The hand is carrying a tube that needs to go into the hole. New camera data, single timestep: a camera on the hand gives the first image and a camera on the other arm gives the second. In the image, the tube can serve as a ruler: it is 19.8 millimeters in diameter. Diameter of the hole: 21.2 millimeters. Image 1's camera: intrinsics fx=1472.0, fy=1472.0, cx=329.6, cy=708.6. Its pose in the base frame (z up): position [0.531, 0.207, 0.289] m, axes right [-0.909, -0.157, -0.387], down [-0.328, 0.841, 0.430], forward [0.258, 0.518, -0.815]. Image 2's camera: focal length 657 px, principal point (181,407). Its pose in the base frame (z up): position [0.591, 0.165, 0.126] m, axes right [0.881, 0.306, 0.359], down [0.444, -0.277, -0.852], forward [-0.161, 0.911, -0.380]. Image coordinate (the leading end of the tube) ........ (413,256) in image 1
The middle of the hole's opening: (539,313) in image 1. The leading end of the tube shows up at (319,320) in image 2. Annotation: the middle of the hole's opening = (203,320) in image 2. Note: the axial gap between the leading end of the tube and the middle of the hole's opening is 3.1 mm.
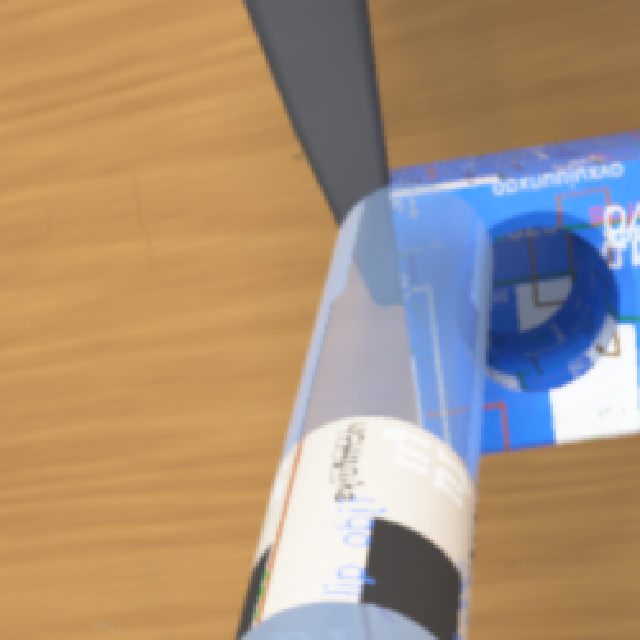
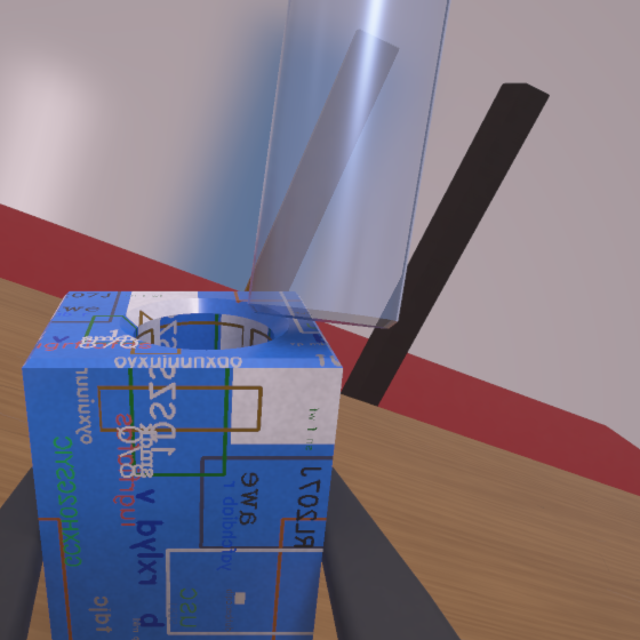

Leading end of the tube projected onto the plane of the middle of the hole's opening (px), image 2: (317,342)
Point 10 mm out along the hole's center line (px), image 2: (204,253)
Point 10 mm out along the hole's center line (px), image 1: (547,325)
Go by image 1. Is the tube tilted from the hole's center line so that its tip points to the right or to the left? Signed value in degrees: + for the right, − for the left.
+4
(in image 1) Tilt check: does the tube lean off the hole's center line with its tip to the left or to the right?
Right
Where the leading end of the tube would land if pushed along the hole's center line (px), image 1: (413,254)
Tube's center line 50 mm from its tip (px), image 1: (379,471)
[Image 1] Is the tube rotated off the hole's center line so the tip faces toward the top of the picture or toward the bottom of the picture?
Up
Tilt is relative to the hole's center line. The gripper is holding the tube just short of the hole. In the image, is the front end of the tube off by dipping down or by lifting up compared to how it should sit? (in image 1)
up
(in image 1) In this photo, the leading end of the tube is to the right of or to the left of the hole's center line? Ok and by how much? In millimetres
Left, 16.5 mm
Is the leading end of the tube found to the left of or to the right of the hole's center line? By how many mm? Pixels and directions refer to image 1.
Left, 16.5 mm
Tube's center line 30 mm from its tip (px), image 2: (354,85)
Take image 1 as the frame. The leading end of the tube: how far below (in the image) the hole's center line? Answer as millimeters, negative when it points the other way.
-7.3
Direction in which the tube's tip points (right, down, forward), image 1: [0.11, -0.66, 0.74]
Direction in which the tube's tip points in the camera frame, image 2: [-0.12, 0.98, 0.13]
